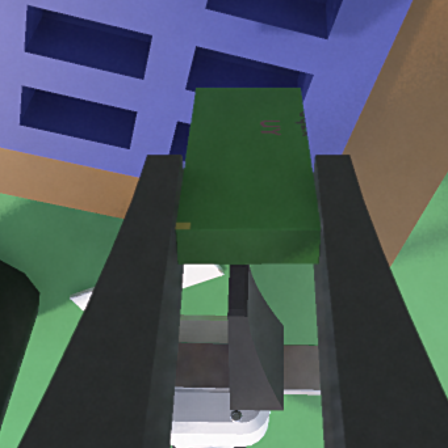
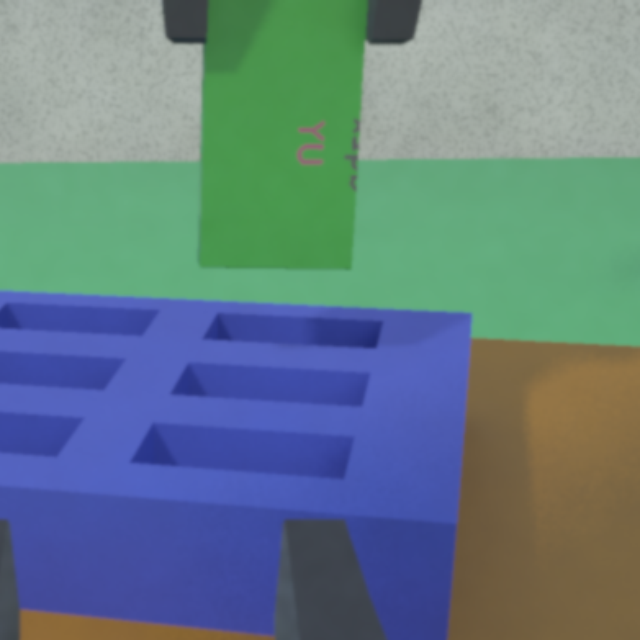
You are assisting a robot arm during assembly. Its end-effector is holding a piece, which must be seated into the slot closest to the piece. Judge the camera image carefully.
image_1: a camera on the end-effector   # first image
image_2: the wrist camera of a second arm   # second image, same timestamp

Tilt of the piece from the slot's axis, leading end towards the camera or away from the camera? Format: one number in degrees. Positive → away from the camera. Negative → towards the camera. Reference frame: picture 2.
-11
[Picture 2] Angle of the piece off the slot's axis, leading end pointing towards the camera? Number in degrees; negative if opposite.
+11
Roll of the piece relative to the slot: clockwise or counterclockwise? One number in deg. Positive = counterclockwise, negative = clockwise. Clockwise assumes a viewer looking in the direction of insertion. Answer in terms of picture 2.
+15
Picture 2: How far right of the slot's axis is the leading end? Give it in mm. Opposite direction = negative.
+0.2
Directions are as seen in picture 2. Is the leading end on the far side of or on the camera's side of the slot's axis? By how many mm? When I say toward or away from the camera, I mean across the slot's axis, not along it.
7.2 mm to the far side
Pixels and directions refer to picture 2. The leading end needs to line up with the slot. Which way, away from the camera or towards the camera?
towards
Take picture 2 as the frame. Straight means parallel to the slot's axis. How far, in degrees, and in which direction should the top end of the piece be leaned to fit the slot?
2° to the left
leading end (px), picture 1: (248, 102)
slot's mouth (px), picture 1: (248, 82)
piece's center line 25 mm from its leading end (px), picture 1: (248, 156)
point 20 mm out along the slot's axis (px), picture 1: (244, 130)
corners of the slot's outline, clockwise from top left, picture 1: (195, 45), (314, 74), (297, 116), (185, 89)
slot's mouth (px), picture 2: (271, 383)
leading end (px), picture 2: (273, 265)
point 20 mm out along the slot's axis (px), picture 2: (272, 267)
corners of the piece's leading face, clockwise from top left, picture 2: (197, 262), (344, 264), (351, 269), (199, 267)
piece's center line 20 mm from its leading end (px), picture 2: (278, 140)
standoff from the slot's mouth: 17.9 mm
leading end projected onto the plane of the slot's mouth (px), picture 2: (272, 367)
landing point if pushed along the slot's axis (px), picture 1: (252, 59)
